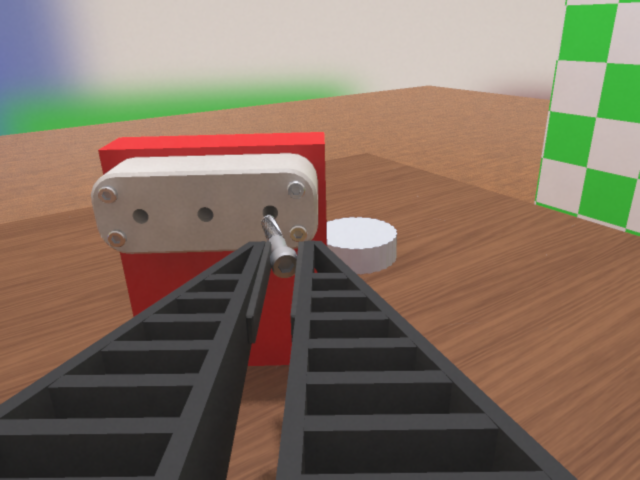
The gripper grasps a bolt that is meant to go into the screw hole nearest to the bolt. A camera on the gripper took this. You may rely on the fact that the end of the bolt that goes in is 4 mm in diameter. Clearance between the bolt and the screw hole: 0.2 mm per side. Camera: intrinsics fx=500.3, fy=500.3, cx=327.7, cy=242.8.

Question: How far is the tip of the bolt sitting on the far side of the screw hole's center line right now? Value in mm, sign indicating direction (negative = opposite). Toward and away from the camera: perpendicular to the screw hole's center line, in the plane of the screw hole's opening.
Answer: -0.1

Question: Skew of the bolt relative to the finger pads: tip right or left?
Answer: left

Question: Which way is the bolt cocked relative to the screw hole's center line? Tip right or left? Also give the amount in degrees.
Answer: 13 degrees left

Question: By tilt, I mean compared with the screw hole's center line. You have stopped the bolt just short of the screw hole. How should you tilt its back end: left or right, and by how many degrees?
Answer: Left, 13°
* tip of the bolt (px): [268, 222]
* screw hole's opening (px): [270, 212]
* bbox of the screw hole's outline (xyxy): [262, 205, 278, 220]
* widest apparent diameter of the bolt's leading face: 15 px
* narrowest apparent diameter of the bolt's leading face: 14 px
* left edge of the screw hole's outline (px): [262, 210]
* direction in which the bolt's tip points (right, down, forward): [-0.25, -0.40, 0.88]
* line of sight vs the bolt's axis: 23 degrees
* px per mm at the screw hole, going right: 3.7
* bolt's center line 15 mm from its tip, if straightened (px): [262, 246]
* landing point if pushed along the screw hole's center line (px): [270, 212]
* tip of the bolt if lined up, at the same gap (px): [267, 222]
